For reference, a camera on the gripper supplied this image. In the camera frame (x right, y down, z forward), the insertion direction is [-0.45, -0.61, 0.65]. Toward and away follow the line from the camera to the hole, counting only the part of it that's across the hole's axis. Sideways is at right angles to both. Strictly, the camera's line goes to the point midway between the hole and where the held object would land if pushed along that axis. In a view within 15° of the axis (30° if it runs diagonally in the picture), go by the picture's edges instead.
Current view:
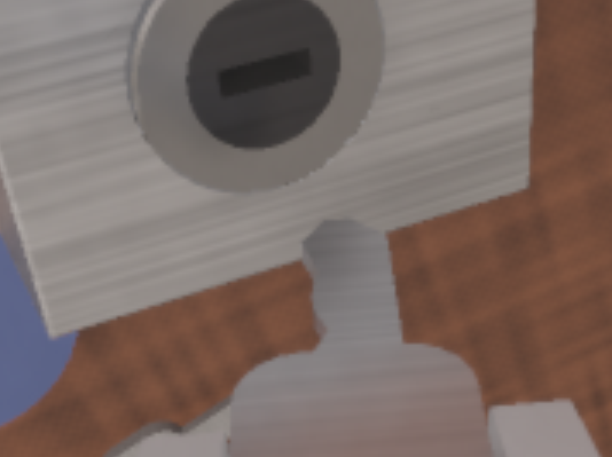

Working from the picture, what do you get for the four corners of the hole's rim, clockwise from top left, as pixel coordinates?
(217, 71), (309, 47), (311, 74), (221, 98)
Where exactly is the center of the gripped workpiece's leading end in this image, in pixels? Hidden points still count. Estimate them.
(337, 230)
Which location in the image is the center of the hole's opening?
(265, 72)
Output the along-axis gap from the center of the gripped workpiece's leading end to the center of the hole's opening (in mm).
10.0 mm
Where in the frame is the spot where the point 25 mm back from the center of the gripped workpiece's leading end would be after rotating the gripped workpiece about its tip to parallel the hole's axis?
(478, 396)
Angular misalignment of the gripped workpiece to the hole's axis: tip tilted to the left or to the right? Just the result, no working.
Right
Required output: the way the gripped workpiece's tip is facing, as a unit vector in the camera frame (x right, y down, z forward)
[-0.10, -0.70, 0.71]
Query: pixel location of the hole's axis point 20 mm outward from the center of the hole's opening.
(365, 181)
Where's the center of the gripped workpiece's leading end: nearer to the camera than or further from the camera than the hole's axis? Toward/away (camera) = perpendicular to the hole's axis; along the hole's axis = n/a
Further
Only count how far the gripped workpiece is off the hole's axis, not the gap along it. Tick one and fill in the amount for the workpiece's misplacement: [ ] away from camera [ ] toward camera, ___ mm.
Away from camera, 9.9 mm
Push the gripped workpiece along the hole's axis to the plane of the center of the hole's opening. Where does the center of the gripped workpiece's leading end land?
(292, 177)
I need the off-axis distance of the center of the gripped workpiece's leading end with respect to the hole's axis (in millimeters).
10.7 mm
